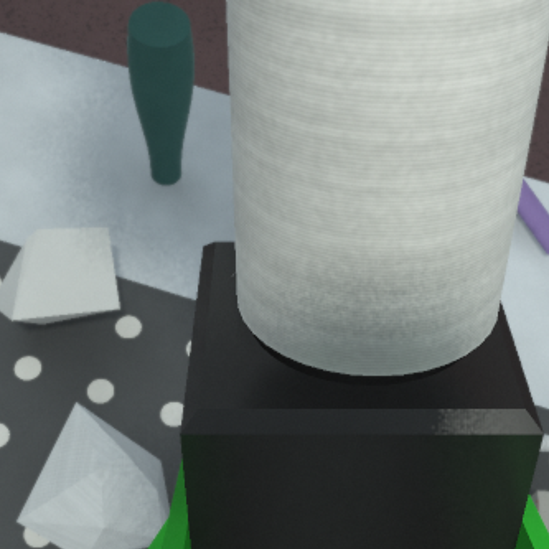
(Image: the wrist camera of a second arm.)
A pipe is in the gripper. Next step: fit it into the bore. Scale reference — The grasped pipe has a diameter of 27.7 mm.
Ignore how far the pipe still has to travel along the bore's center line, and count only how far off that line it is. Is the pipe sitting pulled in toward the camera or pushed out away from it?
Pulled in toward the camera, 9.1 mm.
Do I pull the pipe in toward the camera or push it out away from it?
Push it out away from the camera, 9.1 mm.
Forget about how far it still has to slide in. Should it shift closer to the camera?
No
